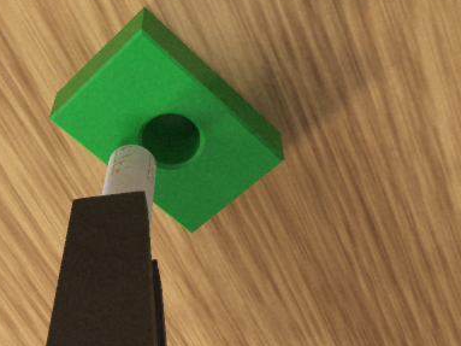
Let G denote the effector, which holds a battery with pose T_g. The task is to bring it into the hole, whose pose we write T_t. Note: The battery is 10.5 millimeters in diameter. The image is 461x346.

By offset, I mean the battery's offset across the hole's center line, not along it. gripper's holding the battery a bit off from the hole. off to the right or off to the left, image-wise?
to the left
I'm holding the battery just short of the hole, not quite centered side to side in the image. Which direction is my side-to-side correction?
Rightward.
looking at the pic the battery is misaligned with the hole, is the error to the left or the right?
to the left
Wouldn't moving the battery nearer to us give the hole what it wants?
Yes
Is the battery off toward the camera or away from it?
away
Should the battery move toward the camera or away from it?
toward
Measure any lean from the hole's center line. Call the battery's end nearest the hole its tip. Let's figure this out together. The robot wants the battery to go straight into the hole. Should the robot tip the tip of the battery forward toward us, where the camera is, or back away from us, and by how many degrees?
Forward toward us, 5 degrees.
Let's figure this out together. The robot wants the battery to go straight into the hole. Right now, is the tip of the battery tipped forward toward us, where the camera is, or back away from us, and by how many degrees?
Back away from us, 5 degrees.
